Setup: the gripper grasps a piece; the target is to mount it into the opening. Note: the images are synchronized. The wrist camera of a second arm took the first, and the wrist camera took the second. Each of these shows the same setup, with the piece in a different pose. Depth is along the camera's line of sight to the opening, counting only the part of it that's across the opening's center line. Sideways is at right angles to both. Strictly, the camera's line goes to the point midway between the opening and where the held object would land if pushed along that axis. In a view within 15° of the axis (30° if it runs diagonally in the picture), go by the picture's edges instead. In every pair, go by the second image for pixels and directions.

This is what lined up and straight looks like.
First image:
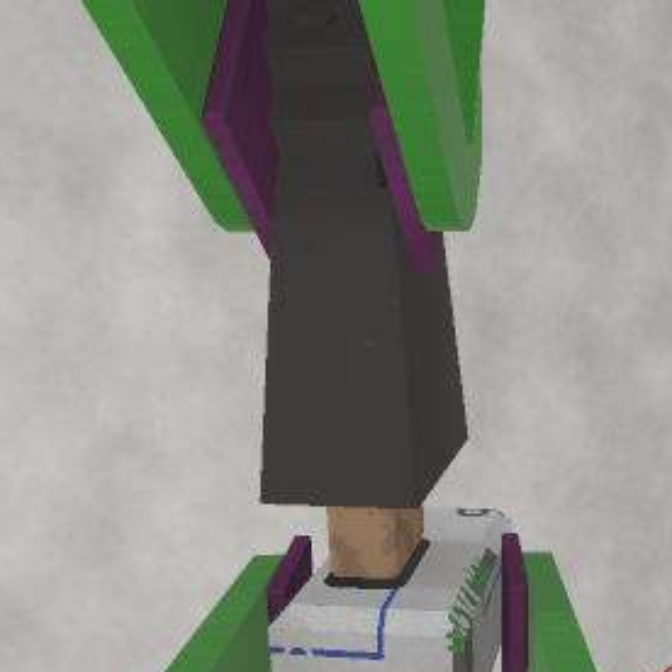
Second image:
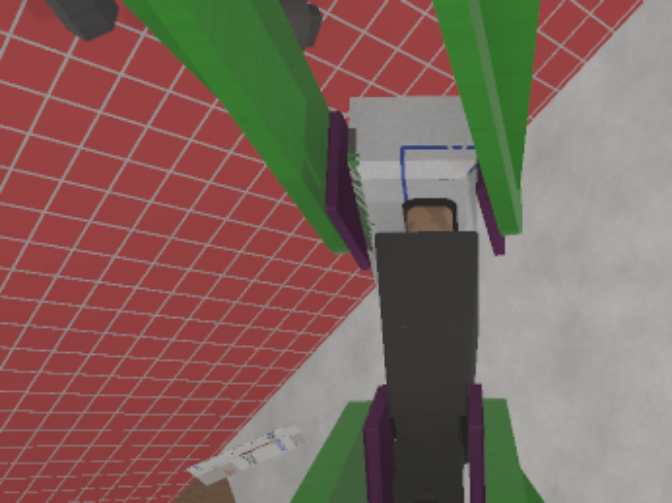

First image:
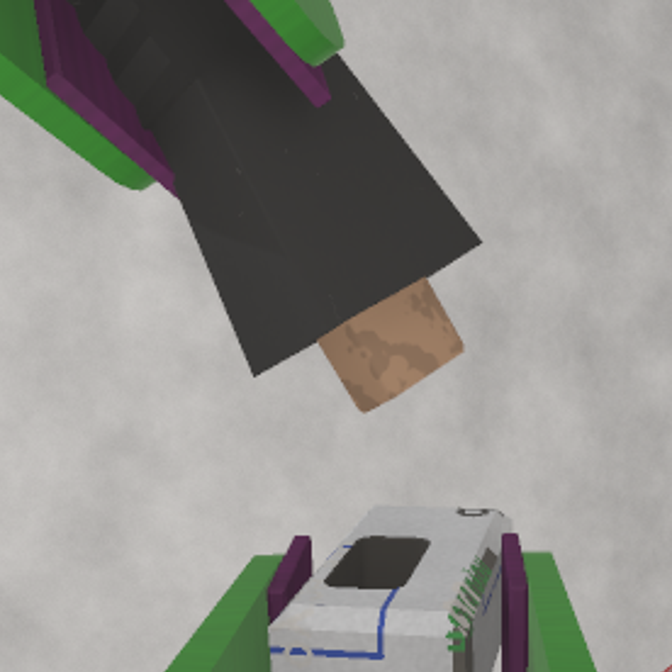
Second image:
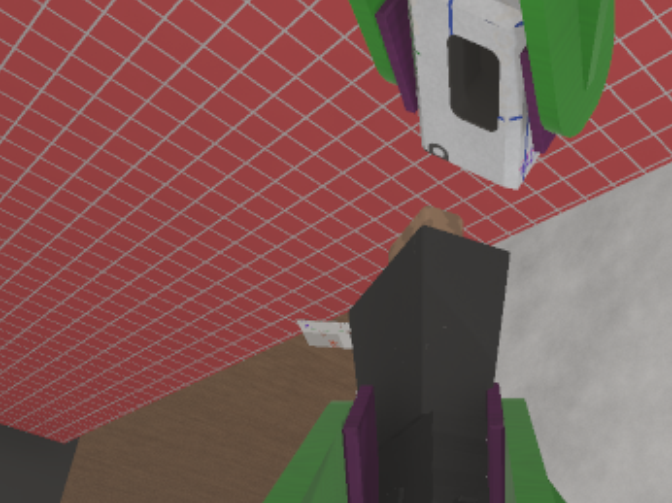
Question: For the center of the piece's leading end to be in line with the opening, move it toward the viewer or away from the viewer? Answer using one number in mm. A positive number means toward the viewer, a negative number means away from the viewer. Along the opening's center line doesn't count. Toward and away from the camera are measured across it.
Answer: 19
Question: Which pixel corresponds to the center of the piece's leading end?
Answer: [424, 233]
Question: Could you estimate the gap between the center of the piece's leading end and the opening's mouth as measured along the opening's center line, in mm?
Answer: 18
